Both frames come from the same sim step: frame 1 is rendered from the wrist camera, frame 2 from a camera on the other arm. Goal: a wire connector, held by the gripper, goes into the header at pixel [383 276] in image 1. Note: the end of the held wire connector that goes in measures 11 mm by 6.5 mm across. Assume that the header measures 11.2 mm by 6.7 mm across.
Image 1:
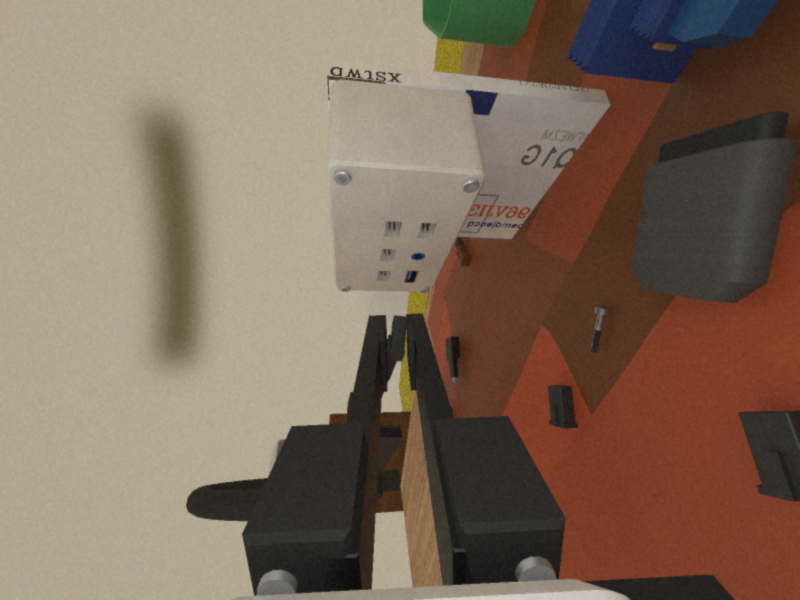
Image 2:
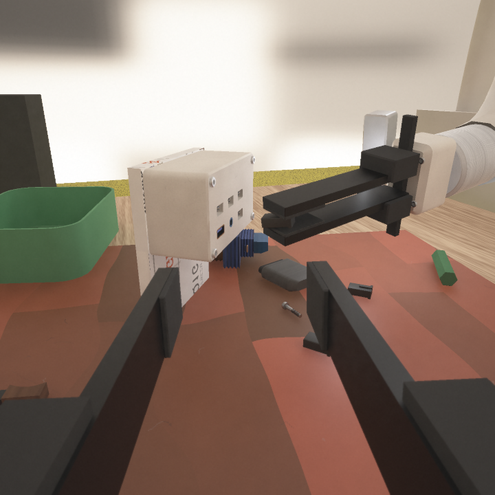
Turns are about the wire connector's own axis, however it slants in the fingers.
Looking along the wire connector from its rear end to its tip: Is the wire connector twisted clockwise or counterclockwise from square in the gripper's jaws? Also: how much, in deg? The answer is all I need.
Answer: Clockwise, 6 degrees

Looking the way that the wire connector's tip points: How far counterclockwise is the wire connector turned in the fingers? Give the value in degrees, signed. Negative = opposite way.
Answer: -6
